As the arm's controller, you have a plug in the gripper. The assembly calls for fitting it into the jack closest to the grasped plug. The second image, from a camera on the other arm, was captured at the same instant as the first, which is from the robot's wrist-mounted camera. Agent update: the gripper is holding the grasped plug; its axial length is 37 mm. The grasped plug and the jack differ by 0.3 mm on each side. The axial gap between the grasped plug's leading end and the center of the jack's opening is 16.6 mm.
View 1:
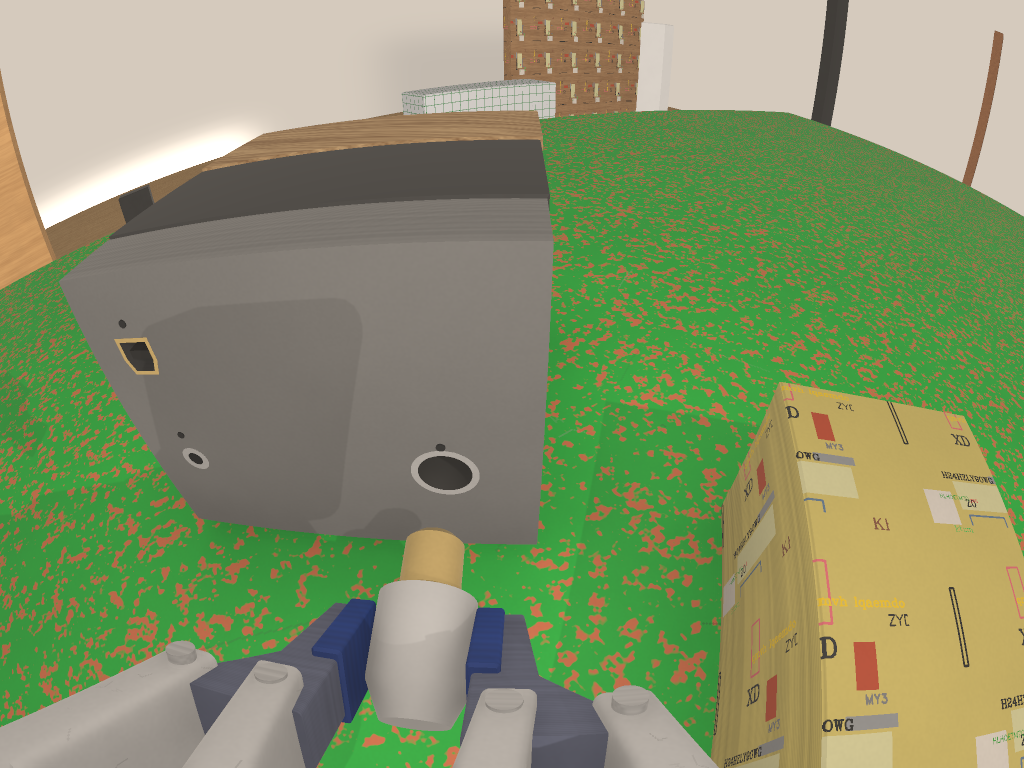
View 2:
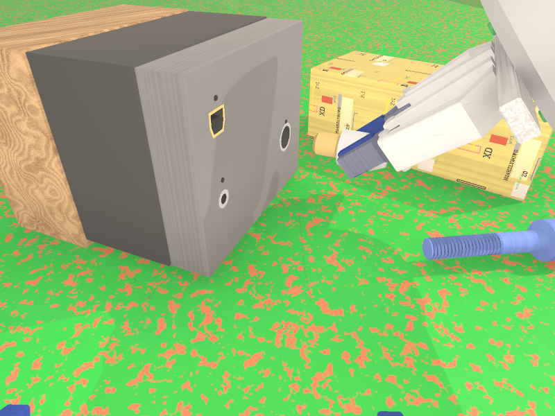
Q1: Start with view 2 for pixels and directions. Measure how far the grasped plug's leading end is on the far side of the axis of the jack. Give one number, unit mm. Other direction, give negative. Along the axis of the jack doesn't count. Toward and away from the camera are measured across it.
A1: -0.1
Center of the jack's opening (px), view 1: (445, 473)
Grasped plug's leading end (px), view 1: (436, 538)
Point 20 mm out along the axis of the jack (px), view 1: (434, 552)
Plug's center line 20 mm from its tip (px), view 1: (424, 631)
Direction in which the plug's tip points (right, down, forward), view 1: [0.02, -0.65, 0.76]
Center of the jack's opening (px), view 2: (285, 137)
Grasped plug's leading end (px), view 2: (315, 142)
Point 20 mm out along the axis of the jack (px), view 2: (321, 143)
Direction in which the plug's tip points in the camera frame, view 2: [-0.92, -0.22, 0.33]
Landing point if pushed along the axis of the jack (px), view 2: (285, 137)
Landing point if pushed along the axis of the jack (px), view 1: (444, 473)
